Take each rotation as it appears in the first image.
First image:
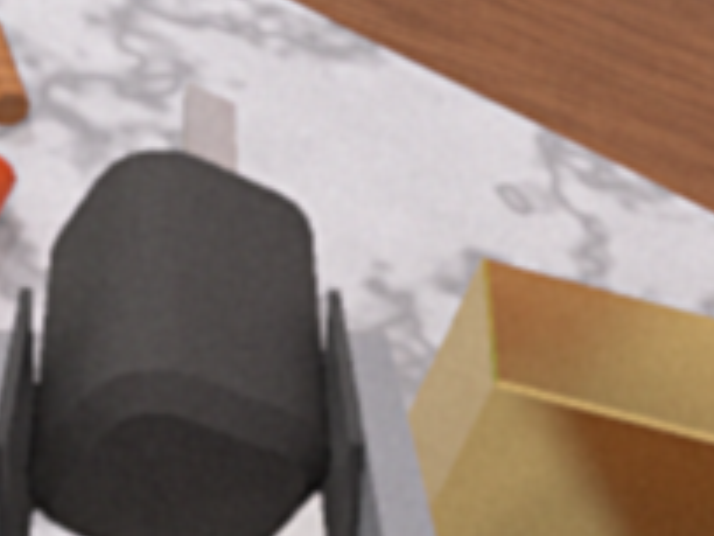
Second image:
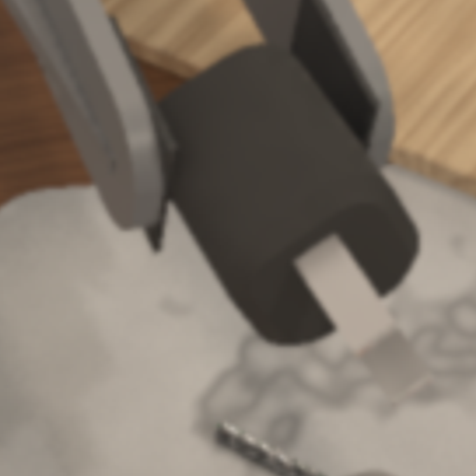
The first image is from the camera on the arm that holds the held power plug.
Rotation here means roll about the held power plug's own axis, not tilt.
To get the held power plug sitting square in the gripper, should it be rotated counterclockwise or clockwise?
counterclockwise
